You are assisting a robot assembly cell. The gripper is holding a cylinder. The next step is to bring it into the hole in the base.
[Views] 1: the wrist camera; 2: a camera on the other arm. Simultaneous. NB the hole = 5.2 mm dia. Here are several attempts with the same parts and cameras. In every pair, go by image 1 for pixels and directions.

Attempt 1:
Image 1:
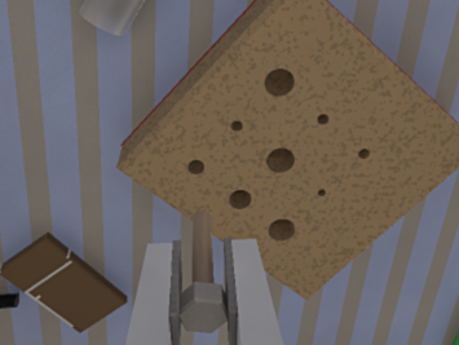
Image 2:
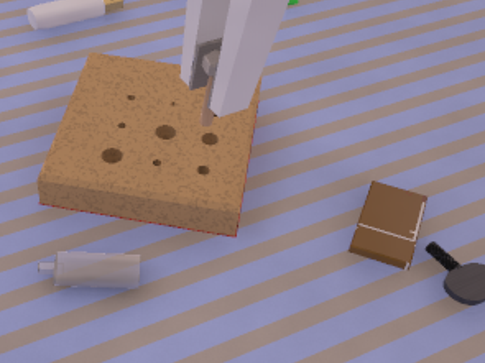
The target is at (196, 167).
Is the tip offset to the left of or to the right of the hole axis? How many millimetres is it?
1.2 mm right
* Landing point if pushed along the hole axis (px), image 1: (200, 165)
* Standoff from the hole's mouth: 23.2 mm

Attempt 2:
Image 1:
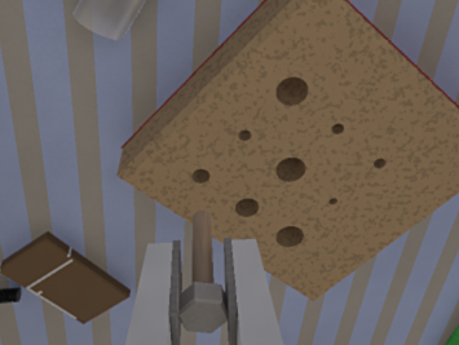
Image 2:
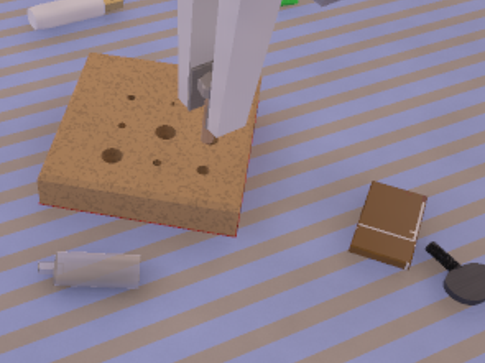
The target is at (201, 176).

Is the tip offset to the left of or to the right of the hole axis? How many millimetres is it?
0.0 mm
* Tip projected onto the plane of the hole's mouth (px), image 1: (201, 176)
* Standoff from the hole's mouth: 15.4 mm

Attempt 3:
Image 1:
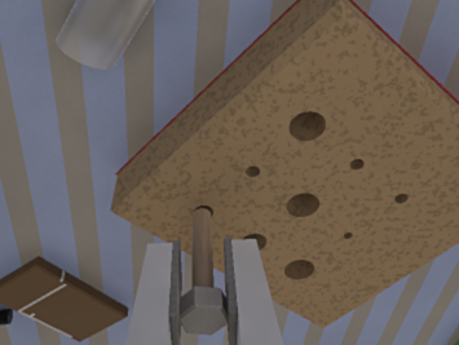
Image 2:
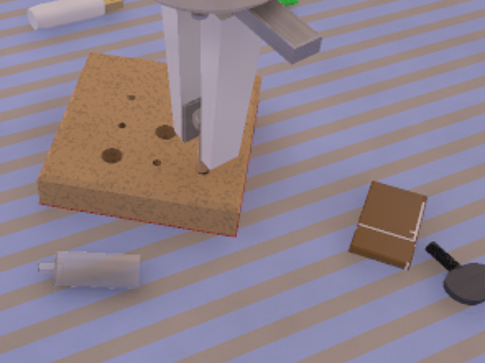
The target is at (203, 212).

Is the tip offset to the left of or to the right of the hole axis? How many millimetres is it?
0.5 mm left
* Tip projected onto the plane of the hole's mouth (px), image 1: (201, 209)
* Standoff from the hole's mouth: 1.3 mm

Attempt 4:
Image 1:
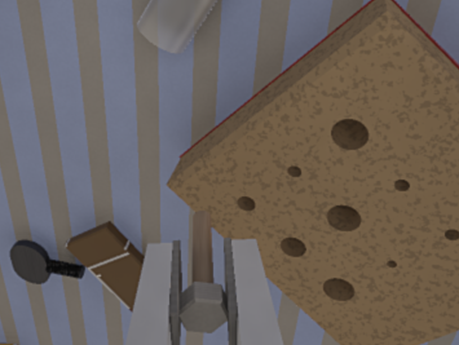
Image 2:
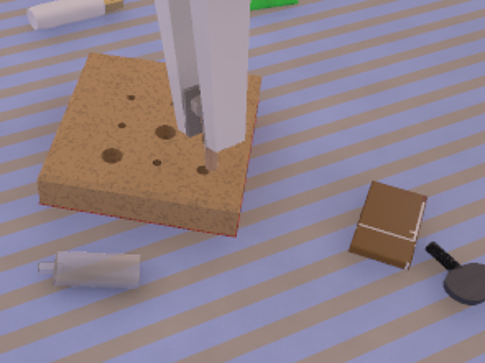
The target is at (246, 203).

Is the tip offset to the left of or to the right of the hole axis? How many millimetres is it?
10.2 mm left
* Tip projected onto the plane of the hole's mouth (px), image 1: (213, 187)
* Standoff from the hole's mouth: 10.9 mm

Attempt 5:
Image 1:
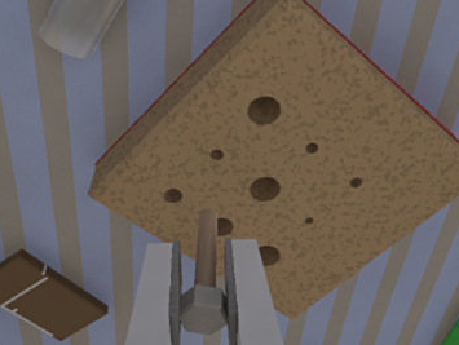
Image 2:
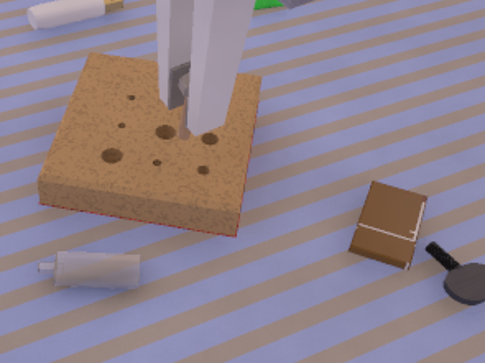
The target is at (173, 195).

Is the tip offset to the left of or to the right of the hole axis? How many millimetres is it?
9.6 mm right
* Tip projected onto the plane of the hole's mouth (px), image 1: (207, 183)
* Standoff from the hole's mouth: 11.3 mm
